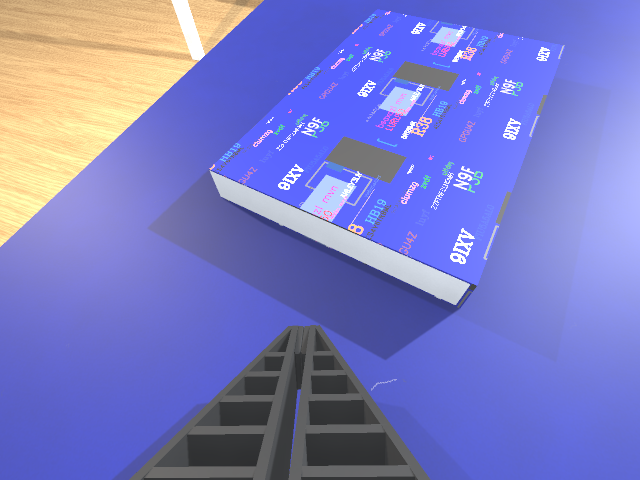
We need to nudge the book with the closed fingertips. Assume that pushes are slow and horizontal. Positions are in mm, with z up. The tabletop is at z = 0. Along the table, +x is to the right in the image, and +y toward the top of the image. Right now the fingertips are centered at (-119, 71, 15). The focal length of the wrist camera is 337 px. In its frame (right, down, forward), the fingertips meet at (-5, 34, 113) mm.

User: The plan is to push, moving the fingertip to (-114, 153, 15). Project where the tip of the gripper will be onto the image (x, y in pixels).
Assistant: (321, 170)

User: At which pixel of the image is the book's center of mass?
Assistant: (406, 115)

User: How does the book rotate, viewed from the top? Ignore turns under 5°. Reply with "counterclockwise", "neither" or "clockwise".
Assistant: clockwise

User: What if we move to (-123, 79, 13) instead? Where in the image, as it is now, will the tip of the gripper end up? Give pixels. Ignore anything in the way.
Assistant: (297, 323)

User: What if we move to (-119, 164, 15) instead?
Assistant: (309, 154)

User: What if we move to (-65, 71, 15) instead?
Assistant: (471, 340)

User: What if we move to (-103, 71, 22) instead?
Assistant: (355, 335)
